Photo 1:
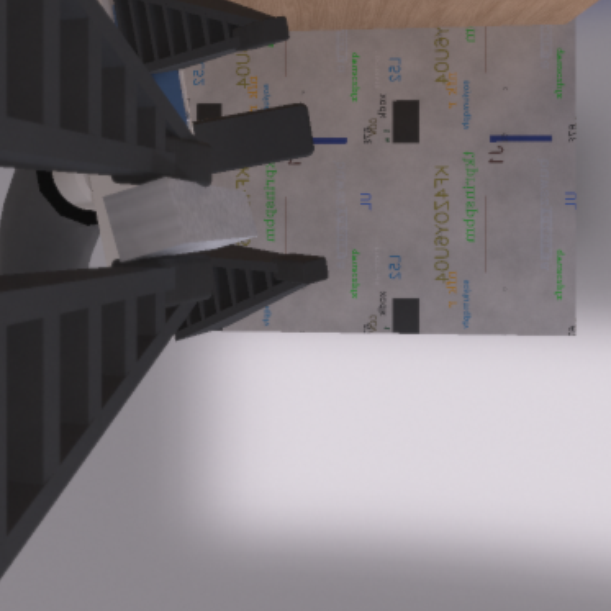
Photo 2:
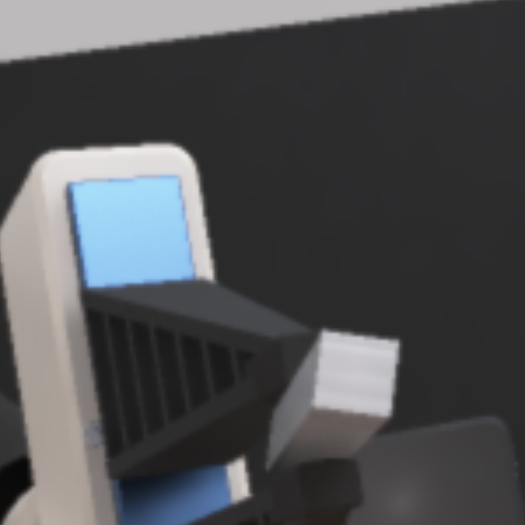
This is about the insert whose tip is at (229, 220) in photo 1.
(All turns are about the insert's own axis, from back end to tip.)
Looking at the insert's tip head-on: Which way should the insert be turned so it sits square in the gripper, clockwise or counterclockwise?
counterclockwise

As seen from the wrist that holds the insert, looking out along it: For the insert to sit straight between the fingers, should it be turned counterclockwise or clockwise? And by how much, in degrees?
clockwise, 16 deg

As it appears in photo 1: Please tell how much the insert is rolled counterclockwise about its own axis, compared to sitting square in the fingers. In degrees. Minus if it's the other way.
16

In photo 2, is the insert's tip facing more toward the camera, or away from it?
toward

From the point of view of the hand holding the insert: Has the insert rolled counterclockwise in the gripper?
yes
